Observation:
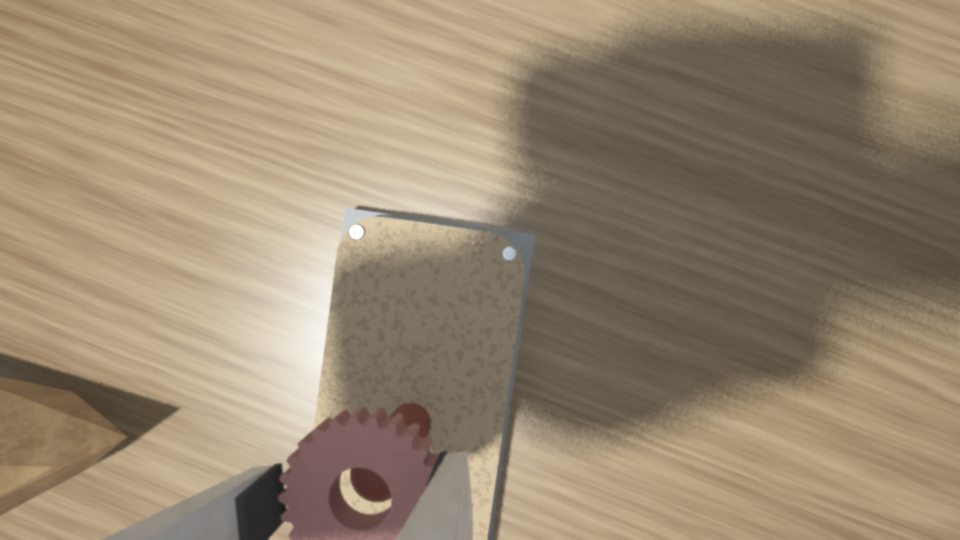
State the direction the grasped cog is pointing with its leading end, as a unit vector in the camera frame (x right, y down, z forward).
[0.07, -0.03, 1.00]
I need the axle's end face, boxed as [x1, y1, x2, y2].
[354, 457, 395, 499]
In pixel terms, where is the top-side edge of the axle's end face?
[374, 457]
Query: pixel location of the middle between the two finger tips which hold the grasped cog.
[363, 484]
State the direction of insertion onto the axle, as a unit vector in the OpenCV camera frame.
[0.07, -0.03, 1.00]
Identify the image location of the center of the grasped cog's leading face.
[369, 484]
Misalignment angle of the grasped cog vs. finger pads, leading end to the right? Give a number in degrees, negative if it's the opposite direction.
0
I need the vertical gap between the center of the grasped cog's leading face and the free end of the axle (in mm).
3.8 mm
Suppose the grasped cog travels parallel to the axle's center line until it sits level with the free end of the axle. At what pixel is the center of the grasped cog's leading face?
[373, 478]
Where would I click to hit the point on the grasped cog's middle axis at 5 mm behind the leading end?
[363, 493]
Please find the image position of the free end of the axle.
[374, 478]
